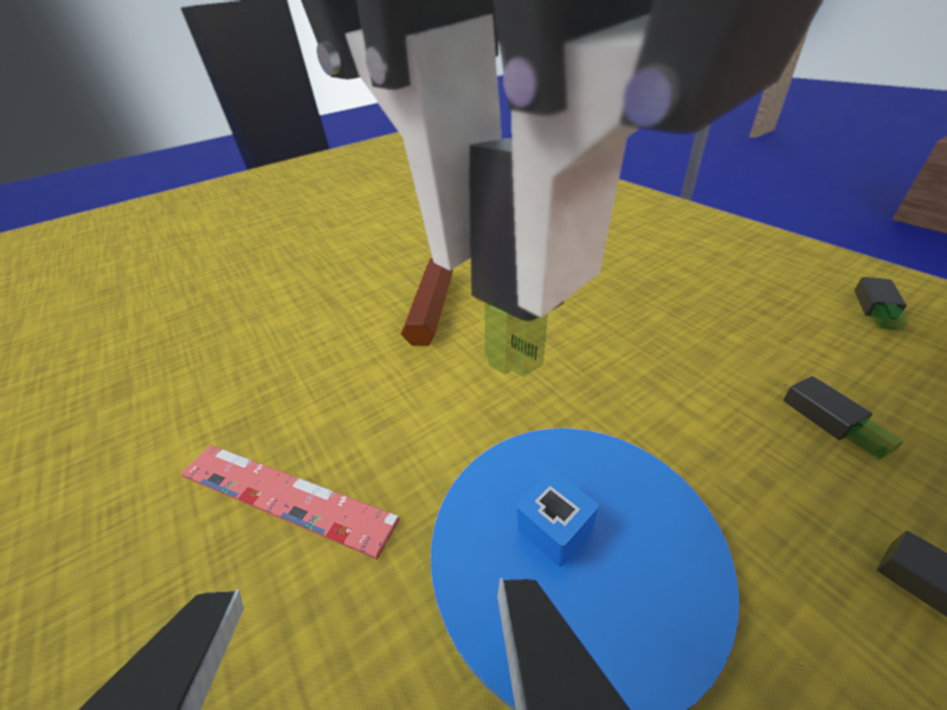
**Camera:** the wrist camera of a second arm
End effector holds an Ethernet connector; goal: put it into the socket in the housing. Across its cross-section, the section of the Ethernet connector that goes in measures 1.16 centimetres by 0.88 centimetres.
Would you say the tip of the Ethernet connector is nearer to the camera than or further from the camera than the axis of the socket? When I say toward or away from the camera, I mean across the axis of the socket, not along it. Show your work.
Bottom at [513, 360], socket at [557, 505]
Gap along the axis ≈ 86.5 mm
Pushed straight in, it lands at [518, 541]
Its miss has a component of 39.6 px nearer to the camera
Scale that way ≈ 2.59 px/mm
Offset = 39.6 / 2.59 = 15.3 mm
Answer: nearer

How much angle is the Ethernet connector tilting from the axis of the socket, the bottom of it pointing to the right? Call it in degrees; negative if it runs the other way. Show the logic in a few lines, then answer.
Bottom at [513, 360]
20 mm back along its center line: [517, 277]
If it were straight, that would be at [511, 284]
The difference has a component of 4.9 px to the right
At about 5.12 px/mm, that's 4.9 / 5.12 = 1.0 mm
Its rear end leans asin(1.0 / 20) = 3° that way, so its bottom points to the left
Answer: -3

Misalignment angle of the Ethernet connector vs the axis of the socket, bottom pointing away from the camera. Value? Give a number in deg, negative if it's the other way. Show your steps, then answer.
If it were straight, the Ethernet connector would be seen about 48° from end-on
It's seen about 56° from end-on
Its rear end leans 56 - 48 = 8° further from the camera, so its bottom points nearer to the camera
Answer: -8
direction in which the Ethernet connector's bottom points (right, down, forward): [0.01, 0.83, 0.56]
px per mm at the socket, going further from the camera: 2.4
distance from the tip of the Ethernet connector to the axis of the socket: 20.4 mm
